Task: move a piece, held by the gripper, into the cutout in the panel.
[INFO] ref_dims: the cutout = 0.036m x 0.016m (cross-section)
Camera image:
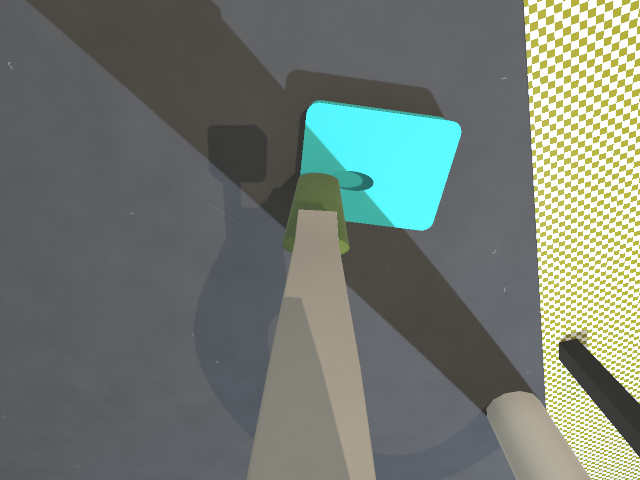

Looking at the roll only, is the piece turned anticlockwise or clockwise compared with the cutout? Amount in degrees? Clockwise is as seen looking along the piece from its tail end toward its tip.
anticlockwise, 4°
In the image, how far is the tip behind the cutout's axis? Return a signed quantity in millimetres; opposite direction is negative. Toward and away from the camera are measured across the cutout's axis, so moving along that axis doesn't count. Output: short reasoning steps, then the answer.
Tip at (318, 180), cutout at (351, 181)
Gap along the axis ≈ 7.5 mm
Pushed straight in, it lands at (318, 177)
Its miss has a component of 6.7 px toward the viewer
Scale that way ≈ 1.21 px/mm
Offset = 6.7 / 1.21 = 5.5 mm
Answer: -5.5
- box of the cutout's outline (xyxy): [329, 170, 373, 190]
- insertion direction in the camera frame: [0.02, -0.46, 0.89]
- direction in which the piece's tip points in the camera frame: [0.01, -0.45, 0.89]
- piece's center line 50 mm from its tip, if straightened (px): (316, 202)
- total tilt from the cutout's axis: 1°
